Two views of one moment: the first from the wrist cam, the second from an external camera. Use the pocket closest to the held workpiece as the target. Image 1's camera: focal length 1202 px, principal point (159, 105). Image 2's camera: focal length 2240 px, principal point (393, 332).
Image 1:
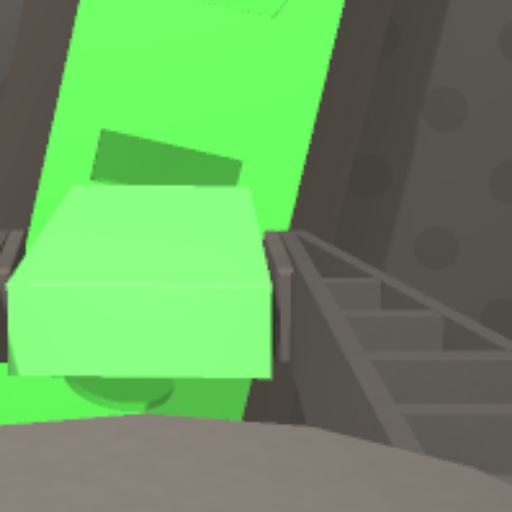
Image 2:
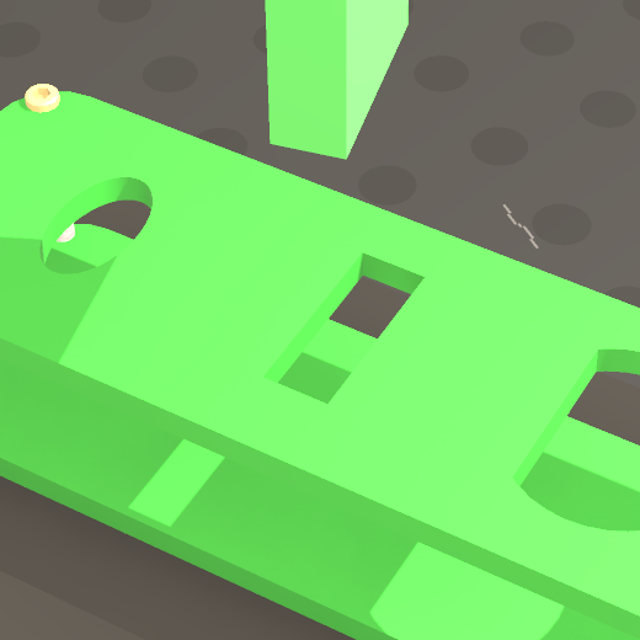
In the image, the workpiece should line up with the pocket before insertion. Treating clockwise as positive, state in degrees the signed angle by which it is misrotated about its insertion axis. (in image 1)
-13°
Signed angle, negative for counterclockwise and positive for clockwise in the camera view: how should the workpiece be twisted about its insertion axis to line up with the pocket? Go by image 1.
13°
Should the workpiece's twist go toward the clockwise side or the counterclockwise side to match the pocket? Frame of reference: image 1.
clockwise
